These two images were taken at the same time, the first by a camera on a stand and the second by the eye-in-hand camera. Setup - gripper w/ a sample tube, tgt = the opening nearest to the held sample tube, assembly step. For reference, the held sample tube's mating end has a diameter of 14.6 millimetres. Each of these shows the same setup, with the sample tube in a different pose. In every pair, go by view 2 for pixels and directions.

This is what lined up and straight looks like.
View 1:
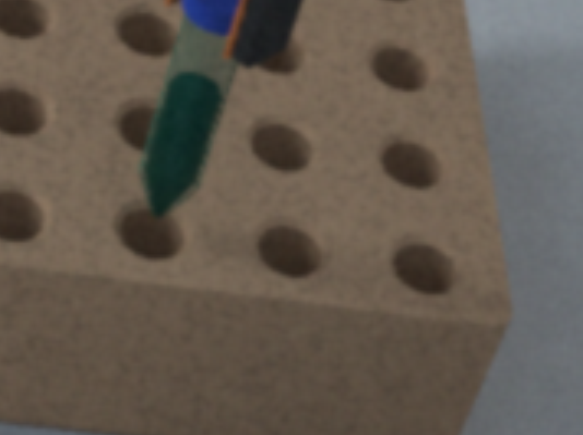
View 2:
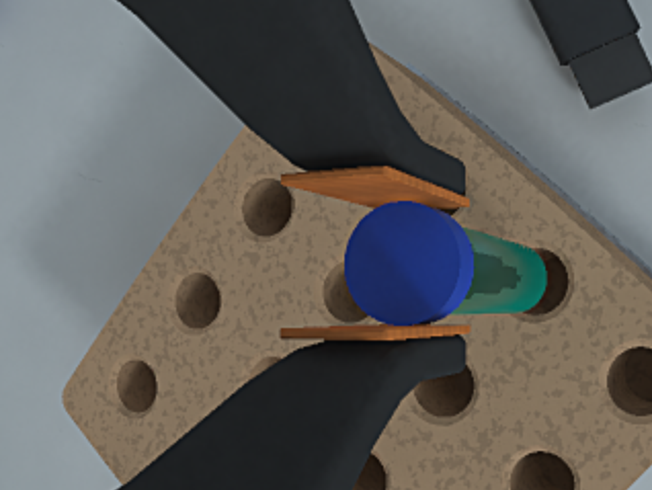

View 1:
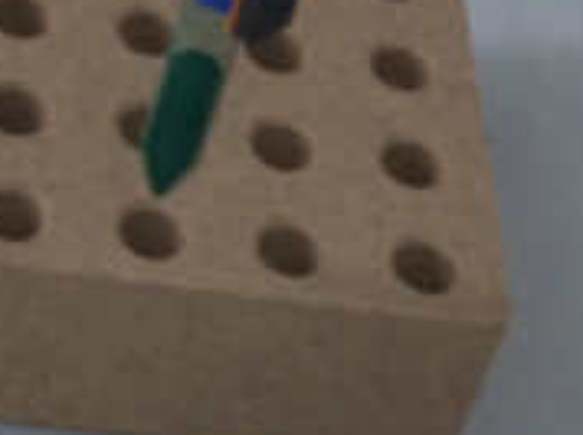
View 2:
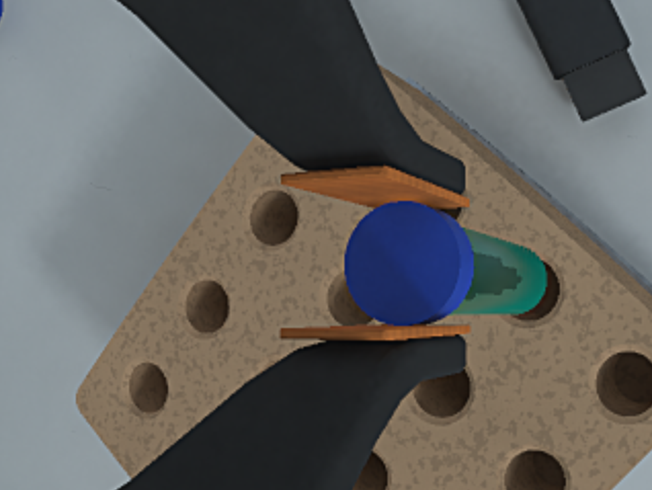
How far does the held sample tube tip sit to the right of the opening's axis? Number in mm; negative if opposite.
4.2
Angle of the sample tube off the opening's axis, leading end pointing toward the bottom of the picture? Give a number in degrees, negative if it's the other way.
0
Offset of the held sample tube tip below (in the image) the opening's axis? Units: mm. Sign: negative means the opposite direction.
-1.2
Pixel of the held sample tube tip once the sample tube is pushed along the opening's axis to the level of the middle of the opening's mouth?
(543, 283)
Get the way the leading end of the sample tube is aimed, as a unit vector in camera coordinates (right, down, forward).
[0.38, -0.01, 0.93]

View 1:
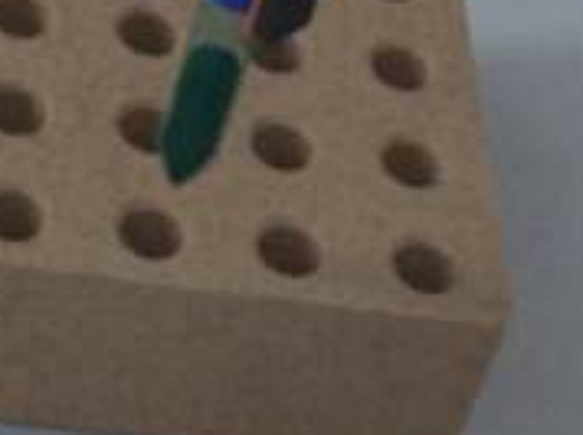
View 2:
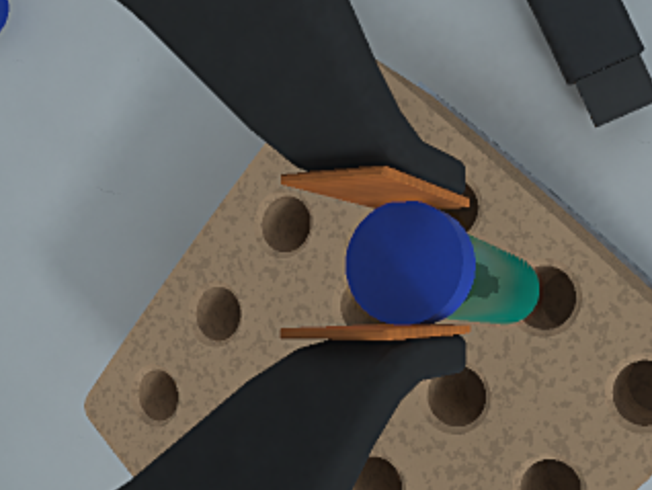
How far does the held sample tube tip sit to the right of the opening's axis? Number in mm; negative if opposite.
-1.9
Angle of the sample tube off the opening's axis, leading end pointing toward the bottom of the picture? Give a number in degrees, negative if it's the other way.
2
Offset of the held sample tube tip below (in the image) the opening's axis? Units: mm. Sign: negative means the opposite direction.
-0.8
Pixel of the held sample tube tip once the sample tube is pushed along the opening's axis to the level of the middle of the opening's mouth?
(535, 294)
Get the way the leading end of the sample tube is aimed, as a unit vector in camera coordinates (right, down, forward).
[0.35, 0.03, 0.94]

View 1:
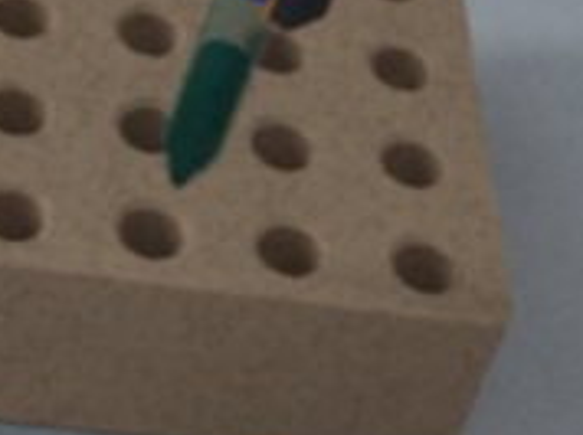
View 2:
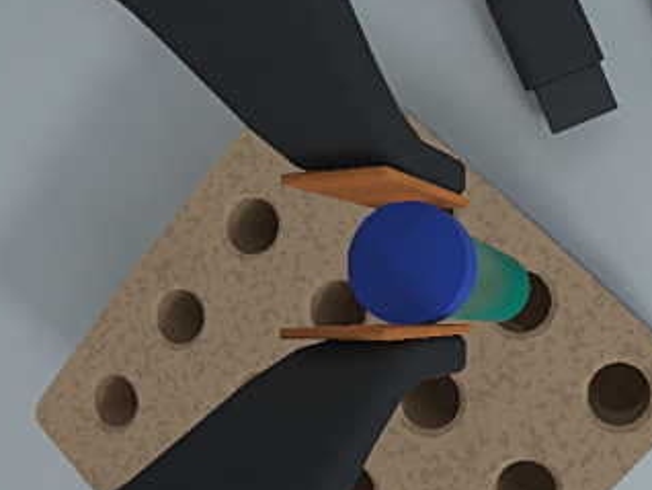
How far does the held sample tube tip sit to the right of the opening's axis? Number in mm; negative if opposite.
-0.4
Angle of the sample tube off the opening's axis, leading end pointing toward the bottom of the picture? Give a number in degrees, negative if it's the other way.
2
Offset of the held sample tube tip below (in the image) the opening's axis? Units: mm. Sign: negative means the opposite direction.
-2.1
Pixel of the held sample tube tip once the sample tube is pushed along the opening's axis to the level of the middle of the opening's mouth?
(517, 292)
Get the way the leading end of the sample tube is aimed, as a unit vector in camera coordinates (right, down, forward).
[0.31, 0.02, 0.95]

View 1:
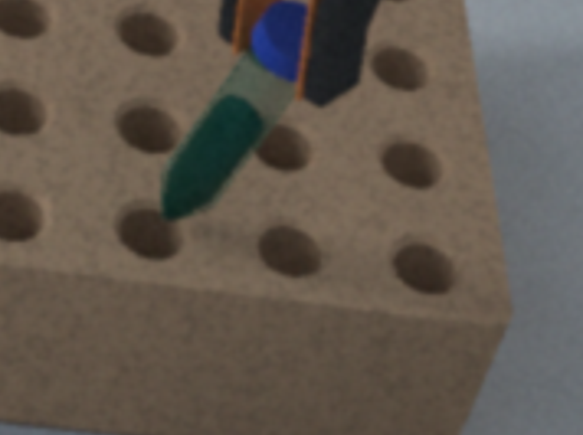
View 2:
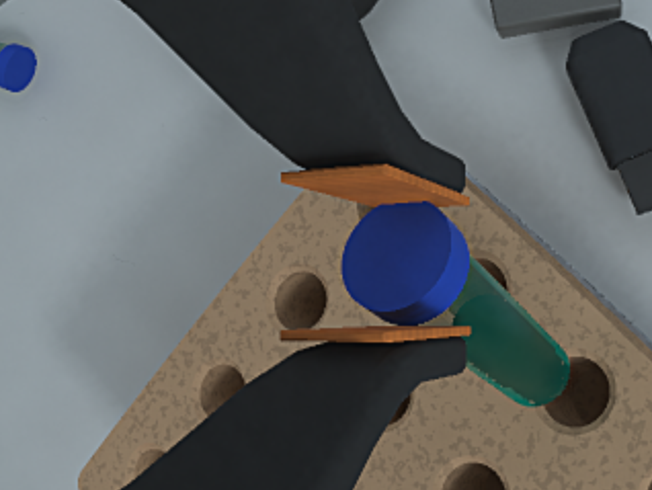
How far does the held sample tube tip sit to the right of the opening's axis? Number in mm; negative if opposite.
-3.5
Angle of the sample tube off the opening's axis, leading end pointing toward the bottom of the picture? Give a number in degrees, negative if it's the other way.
12
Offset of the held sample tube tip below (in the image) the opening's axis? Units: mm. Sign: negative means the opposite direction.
-0.6
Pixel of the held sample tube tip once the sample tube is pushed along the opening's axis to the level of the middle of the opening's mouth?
(558, 389)
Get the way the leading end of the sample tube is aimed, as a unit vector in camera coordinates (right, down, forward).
[0.46, 0.33, 0.83]
